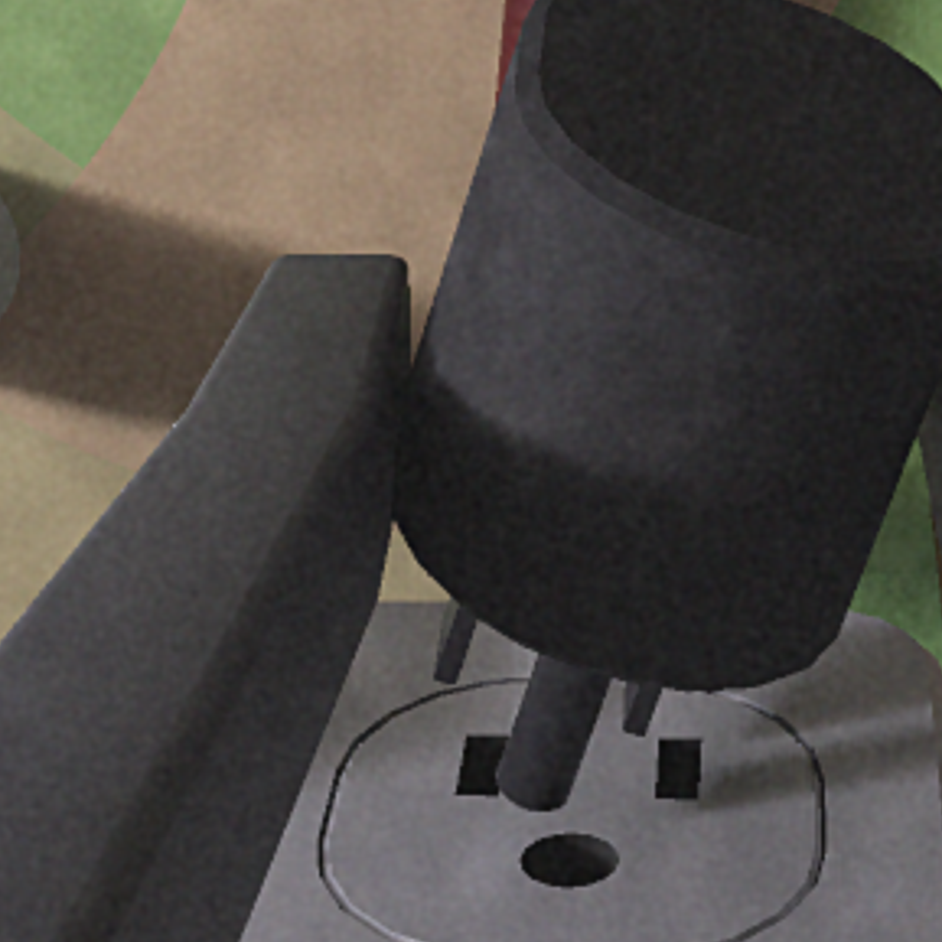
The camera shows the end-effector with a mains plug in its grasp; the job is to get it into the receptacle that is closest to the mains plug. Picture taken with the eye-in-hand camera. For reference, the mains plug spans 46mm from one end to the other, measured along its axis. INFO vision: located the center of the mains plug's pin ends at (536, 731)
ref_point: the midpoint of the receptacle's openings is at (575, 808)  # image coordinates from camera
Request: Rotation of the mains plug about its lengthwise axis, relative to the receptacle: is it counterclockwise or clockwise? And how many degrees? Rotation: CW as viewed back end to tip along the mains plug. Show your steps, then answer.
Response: Across its tip, its midline runs from (429, 702) to (642, 760)
Matched to the receptacle, that would run from (429, 700) to (642, 763)
So it's rolled about 2° counterclockwise
Final answer: Counterclockwise, 2°

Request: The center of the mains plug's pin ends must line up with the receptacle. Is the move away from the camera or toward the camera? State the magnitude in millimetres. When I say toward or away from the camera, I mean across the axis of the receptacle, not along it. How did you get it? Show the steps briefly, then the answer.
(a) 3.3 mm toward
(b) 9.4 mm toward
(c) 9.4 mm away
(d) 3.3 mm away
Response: Tip at (536, 731), receptacle at (575, 808)
Gap along the axis ≈ 3.5 mm
Pushed straight in, it lands at (536, 782)
Its miss has a component of 27.4 px away from the camera
Scale that way ≈ 8.33 px/mm
Offset = 27.4 / 8.33 = 3.3 mm
Final answer: a

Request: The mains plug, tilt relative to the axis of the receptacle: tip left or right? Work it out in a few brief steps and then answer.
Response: Tip at (536, 731)
30 mm back along its center line: (676, 338)
If it were straight, that would be at (531, 288)
The difference has a component of 143.7 px right
At about 16.37 px/mm, that's 143.7 / 16.37 = 8.8 mm
Its back end leans asin(8.8 / 30) = 17° that way, so its tip points left
Final answer: Left

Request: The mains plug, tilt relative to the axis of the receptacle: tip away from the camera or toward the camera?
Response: Away

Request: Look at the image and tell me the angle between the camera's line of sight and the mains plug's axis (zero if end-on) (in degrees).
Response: 54°

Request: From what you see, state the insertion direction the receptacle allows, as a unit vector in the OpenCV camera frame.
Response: [0.00, 0.98, 0.22]

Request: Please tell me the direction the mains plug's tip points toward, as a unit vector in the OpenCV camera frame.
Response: [-0.30, 0.89, 0.33]
